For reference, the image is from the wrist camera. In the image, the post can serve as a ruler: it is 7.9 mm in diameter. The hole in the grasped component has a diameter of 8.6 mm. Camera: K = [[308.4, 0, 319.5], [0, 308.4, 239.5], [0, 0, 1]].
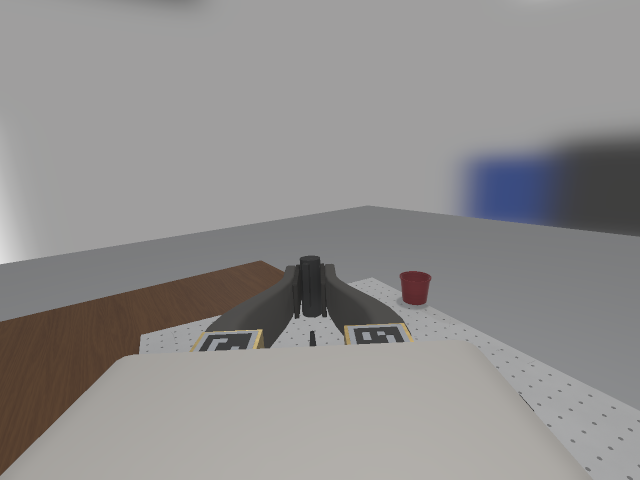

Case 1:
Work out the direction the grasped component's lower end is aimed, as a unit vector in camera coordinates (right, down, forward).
[0.03, 0.98, 0.19]

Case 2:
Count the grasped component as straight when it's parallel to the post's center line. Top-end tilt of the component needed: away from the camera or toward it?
The top end needs tilting 3° toward the camera.

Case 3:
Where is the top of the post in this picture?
(312, 331)

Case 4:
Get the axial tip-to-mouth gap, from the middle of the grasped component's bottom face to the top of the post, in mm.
7.7 mm

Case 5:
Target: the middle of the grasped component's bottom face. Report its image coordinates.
(312, 313)

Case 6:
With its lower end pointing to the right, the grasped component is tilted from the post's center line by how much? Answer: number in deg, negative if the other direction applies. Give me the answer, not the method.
-1

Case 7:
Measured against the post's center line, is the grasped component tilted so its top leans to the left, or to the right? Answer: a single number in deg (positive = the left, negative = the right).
-1

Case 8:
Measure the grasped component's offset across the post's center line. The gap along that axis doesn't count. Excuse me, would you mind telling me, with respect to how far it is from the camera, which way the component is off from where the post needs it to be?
Too far from the camera

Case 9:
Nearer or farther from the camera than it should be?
farther

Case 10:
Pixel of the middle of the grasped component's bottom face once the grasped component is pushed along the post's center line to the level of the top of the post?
(312, 326)
